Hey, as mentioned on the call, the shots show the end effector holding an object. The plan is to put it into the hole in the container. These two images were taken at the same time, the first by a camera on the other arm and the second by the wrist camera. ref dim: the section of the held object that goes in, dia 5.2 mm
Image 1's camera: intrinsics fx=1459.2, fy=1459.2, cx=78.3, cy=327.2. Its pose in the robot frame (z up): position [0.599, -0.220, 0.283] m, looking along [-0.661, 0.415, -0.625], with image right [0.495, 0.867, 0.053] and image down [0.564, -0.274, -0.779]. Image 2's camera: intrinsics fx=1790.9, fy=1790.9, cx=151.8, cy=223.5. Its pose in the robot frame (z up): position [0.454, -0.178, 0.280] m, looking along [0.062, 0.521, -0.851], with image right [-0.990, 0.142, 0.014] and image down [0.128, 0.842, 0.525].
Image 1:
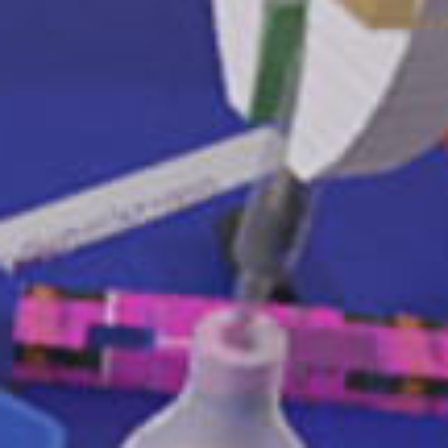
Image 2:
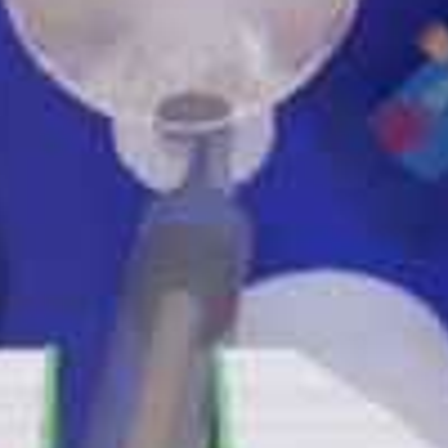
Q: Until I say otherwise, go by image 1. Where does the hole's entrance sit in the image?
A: (241, 336)

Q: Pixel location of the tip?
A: (244, 314)

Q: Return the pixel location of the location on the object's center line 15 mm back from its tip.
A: (266, 246)

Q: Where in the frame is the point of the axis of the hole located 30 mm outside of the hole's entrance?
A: (266, 178)

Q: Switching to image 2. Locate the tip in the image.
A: (214, 152)

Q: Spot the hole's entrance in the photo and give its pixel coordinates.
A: (193, 127)

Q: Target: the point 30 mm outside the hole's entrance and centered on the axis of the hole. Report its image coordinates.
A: (207, 316)

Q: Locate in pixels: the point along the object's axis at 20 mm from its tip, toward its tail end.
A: (185, 282)

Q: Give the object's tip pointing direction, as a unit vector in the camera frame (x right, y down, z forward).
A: [0.14, -0.55, 0.82]

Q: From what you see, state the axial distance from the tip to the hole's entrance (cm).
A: 0.3

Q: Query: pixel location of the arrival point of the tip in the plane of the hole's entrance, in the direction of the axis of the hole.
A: (212, 136)

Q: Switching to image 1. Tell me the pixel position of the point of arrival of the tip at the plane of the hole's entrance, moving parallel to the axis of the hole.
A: (242, 329)

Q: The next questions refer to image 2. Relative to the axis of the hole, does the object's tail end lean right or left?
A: left

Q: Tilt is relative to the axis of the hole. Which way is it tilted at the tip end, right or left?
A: right

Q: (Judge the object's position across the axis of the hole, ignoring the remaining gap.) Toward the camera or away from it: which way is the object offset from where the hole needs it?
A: Away

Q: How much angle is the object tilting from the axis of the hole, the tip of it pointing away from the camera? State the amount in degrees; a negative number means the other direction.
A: -2

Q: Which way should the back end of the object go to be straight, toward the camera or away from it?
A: Toward the camera, by 2°.
